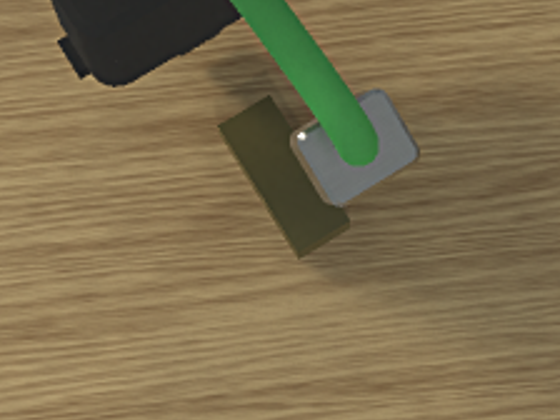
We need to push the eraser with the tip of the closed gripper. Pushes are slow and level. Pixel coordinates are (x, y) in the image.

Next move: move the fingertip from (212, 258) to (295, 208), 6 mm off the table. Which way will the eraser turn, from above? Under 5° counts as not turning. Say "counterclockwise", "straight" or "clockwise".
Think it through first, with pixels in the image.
In the image, it goes mostly right.
The center of mass is at (284, 177).
The push's line passes below the center of mass.
Pushing right, below the center of mass, turns it counterclockwise.
Answer: counterclockwise
